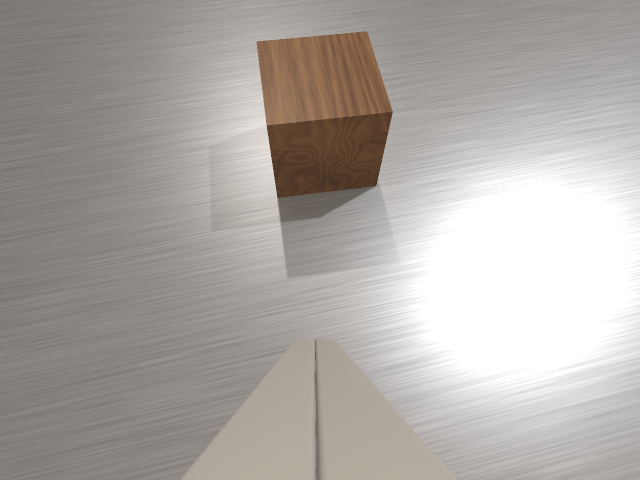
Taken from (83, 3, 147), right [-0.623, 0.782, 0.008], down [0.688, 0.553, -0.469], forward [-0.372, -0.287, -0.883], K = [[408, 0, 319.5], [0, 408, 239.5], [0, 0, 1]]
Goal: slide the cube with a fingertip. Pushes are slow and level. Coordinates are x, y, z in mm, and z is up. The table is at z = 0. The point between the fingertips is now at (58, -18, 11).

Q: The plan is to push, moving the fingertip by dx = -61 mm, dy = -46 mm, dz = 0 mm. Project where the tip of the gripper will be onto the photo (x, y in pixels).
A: (320, 160)

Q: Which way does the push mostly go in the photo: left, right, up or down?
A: up

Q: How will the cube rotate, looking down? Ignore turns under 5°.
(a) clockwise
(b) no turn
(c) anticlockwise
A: b

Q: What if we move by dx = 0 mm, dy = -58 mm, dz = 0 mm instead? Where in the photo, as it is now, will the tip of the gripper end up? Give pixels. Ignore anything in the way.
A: (193, 246)
